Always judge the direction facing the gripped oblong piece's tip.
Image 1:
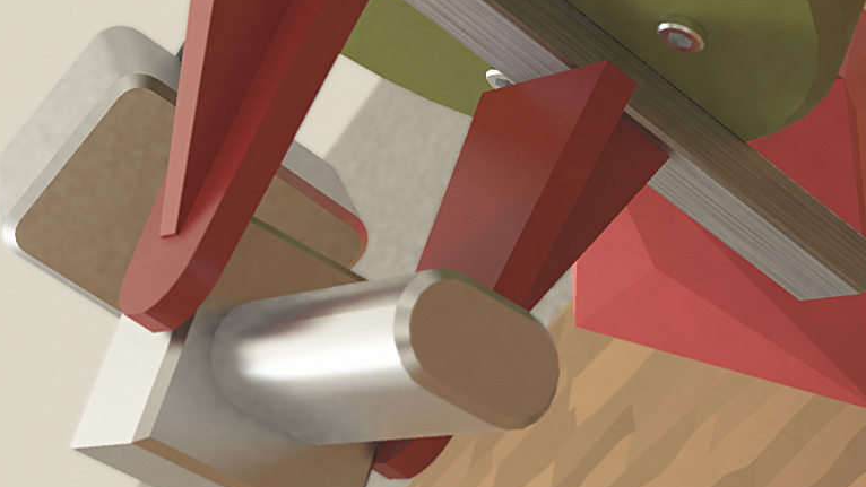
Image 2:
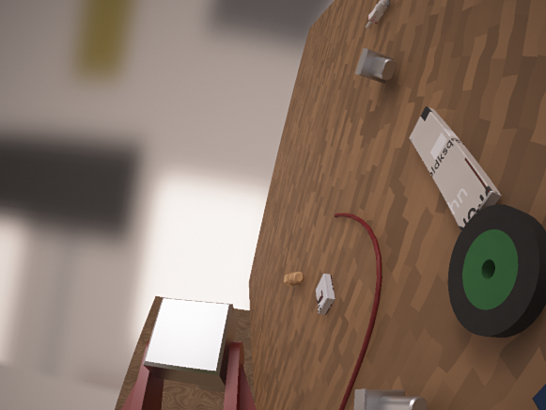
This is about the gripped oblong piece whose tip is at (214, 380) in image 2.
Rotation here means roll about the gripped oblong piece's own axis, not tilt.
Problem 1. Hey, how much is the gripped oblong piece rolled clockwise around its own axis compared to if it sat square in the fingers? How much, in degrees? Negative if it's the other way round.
-4.8
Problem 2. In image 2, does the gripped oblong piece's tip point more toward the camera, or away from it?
Away
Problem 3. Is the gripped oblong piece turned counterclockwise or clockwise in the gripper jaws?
Counterclockwise
